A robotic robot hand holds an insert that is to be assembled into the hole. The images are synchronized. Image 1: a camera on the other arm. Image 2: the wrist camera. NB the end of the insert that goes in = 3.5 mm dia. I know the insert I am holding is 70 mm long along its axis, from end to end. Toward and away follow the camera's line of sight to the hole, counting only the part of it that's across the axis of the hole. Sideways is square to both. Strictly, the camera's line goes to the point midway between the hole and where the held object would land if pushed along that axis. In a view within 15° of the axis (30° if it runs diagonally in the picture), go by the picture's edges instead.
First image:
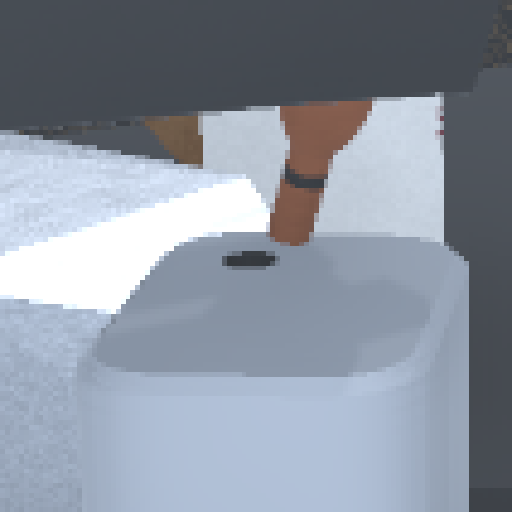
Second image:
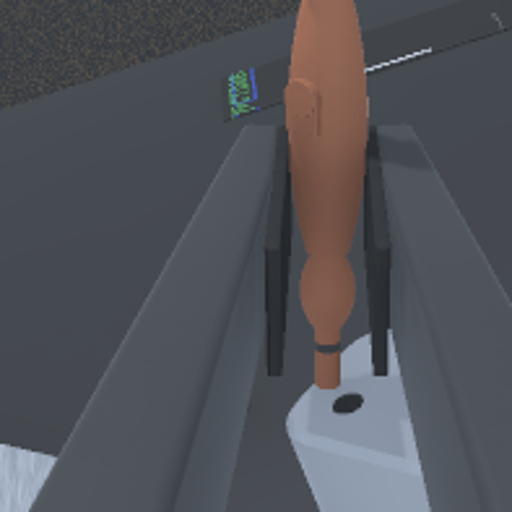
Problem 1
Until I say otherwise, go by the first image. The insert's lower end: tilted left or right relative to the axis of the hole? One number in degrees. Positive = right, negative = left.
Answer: -13
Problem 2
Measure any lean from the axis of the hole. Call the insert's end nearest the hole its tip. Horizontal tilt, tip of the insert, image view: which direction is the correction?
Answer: Right
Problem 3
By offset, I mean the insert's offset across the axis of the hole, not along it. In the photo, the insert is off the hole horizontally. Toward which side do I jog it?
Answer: The left side
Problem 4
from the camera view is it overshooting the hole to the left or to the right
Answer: to the right
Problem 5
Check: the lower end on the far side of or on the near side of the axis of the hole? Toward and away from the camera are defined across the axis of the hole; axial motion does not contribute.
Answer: Far side
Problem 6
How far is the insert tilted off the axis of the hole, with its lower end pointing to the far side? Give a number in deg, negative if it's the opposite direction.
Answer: 12
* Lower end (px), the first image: [288, 235]
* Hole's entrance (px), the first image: [250, 260]
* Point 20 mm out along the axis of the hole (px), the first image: [242, 25]
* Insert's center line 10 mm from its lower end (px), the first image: [316, 133]
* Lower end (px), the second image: [327, 383]
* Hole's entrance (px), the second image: [347, 403]
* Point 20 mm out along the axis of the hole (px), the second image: [303, 281]
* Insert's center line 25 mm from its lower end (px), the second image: [327, 212]
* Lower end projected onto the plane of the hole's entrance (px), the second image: [329, 387]
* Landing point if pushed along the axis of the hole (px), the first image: [288, 242]
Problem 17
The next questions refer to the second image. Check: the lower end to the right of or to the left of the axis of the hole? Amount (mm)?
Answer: Left, 1.6 mm
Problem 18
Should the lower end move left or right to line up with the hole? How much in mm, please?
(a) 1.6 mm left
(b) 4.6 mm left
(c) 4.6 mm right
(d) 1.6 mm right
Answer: d
